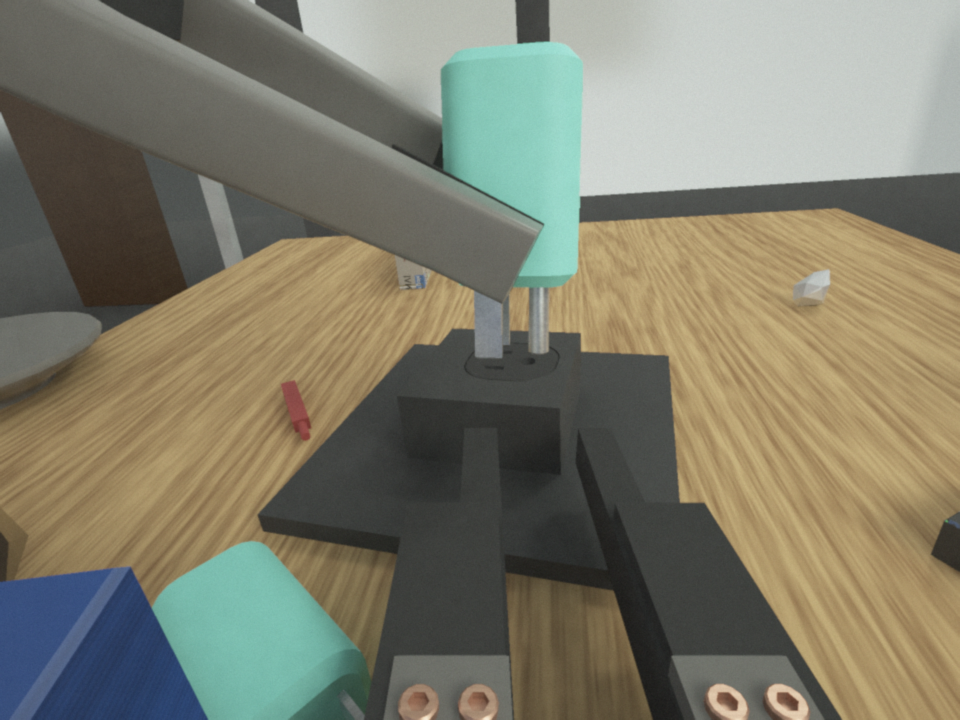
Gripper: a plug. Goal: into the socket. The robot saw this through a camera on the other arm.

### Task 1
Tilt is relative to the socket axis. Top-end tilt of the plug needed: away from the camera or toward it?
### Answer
The top end needs tilting 11° toward the camera.
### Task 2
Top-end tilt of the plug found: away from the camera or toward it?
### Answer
The top end is tilted 11° away from the camera.
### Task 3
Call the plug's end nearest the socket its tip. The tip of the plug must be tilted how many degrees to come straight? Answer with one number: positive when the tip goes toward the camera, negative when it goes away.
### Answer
-11°
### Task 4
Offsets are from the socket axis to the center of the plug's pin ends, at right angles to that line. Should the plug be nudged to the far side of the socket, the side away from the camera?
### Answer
Yes
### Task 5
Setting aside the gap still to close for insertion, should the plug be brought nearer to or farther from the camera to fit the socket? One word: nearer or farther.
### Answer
farther
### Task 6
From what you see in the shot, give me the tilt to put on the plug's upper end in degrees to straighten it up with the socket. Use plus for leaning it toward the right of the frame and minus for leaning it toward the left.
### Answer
-3°
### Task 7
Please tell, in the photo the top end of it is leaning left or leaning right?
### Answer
right
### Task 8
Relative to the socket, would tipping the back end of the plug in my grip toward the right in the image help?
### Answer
No
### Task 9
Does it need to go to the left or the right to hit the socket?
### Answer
left
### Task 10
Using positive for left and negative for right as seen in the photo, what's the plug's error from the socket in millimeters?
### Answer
-1 mm
